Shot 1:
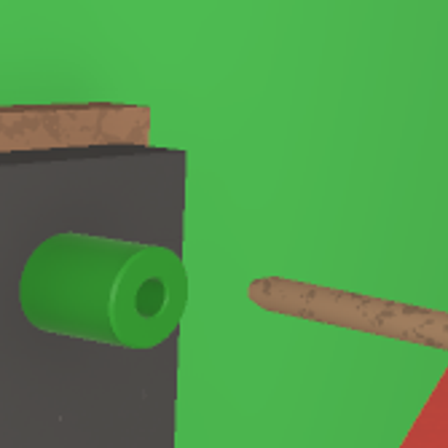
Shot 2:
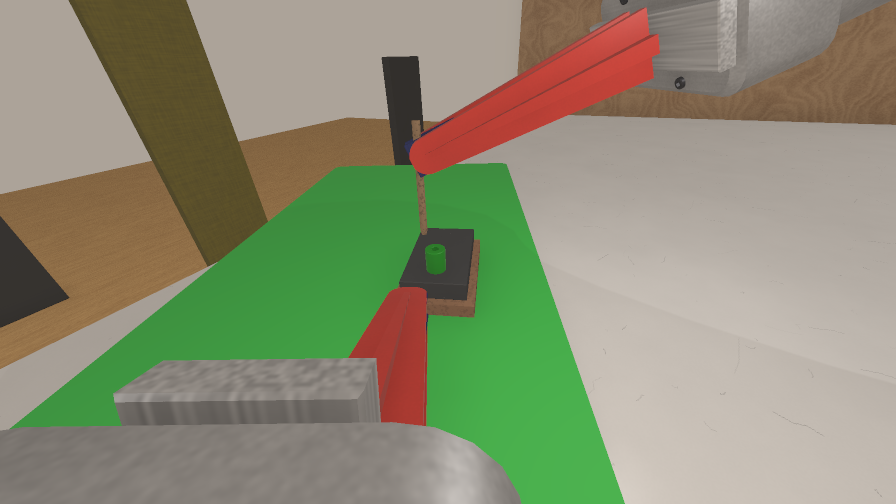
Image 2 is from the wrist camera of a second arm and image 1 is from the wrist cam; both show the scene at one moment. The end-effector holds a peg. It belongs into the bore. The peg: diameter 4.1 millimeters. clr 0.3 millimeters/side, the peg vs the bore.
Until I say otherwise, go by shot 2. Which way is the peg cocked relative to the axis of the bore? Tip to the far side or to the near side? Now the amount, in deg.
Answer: Near side, 2°

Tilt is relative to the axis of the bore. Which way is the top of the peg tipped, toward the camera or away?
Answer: away

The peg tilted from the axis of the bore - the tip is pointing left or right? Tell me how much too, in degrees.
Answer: Left, 1°

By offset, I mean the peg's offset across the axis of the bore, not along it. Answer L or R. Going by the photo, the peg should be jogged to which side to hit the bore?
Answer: R

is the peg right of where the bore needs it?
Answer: no

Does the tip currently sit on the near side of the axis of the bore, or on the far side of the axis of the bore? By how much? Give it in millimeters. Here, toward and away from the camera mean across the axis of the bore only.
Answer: Near side, 0.4 mm

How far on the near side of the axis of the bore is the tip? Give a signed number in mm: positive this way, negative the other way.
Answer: 0.4

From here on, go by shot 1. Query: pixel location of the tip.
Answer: x=255, y=289

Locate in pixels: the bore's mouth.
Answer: x=152, y=298

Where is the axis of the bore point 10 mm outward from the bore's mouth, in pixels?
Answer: x=217, y=309

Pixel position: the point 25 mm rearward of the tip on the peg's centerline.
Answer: x=428, y=327

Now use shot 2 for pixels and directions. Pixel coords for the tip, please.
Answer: x=424, y=234

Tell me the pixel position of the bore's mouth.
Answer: x=435, y=248

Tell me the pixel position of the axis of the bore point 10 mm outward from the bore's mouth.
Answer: x=434, y=233

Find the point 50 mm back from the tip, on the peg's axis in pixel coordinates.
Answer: x=417, y=145

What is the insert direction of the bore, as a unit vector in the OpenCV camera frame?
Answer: [0.04, 0.85, 0.52]

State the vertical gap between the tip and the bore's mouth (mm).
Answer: 10.6 mm

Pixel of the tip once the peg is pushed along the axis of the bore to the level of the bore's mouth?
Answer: x=425, y=249

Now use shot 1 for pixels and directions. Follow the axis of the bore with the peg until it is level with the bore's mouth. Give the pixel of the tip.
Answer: x=187, y=278
